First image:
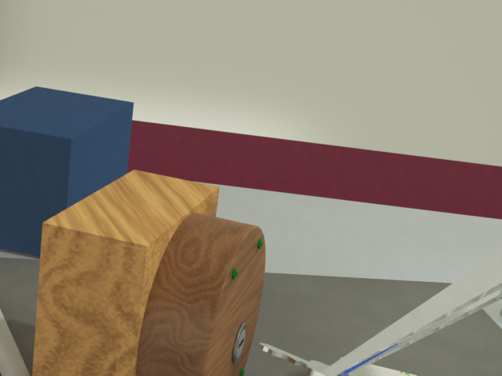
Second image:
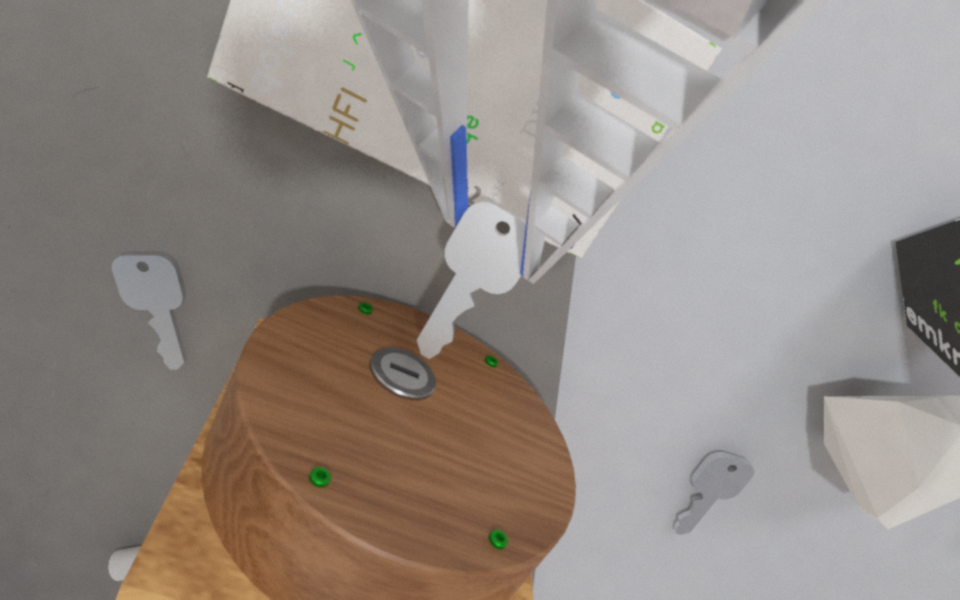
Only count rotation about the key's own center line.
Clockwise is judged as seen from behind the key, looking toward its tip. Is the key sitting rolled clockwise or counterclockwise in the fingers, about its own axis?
counterclockwise

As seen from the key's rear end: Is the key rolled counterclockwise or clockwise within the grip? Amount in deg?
17° counterclockwise

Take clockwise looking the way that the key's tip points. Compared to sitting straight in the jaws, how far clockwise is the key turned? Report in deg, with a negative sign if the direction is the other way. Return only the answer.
-17
